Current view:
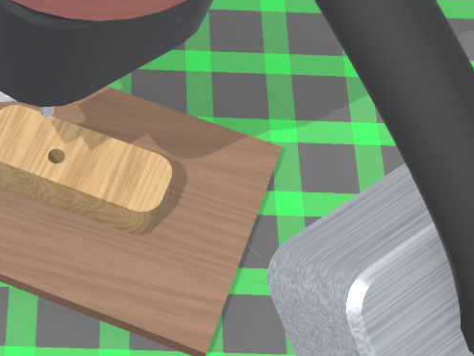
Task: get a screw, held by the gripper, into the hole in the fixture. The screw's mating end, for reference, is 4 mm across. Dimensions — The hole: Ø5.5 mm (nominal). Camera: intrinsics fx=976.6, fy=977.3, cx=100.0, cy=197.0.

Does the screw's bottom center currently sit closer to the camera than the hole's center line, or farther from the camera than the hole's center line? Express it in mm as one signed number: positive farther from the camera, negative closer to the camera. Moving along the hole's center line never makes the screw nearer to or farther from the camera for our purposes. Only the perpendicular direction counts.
0.2
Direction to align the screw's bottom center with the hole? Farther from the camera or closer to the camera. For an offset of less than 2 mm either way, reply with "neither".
neither
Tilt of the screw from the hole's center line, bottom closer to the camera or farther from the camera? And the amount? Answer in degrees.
Unclear from this view: probably between 19° closer and 17° farther. I'd look again from closer, or from another side.
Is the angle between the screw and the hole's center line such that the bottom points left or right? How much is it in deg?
Can't tell exactly from this view: probably between 6° left and 30° right. A closer look or another angle would help.
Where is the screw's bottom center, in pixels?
(47, 111)
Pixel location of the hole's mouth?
(56, 156)
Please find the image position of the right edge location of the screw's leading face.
(54, 111)
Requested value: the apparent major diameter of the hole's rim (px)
17
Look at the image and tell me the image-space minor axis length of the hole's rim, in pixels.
15
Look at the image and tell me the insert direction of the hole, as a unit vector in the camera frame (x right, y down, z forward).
[-0.03, 0.49, 0.87]
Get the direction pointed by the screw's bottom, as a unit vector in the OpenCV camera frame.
[-0.03, 0.49, 0.87]
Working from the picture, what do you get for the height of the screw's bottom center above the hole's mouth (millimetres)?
24.8
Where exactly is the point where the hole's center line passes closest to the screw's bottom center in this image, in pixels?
(55, 112)
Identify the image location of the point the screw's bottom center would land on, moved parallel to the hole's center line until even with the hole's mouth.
(48, 155)
